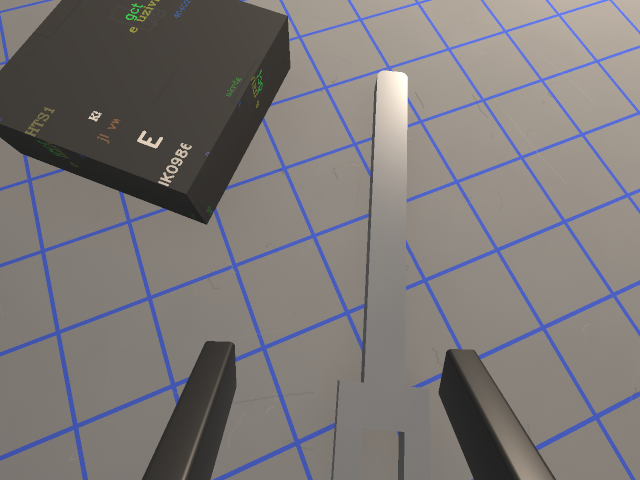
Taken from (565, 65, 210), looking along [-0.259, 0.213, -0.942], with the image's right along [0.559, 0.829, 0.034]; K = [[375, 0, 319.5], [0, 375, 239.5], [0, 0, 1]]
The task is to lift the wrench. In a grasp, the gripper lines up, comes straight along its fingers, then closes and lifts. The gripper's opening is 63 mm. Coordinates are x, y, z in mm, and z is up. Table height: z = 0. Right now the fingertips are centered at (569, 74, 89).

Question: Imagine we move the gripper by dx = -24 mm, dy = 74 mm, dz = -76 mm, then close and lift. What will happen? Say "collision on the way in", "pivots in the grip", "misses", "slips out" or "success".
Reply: success

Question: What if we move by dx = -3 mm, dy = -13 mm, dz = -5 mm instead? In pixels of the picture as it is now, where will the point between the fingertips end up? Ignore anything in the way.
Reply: (297, 384)

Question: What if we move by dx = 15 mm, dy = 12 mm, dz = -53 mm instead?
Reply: (371, 383)

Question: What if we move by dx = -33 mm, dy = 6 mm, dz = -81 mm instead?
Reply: (301, 308)

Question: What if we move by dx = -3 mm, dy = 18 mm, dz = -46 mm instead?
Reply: (359, 339)
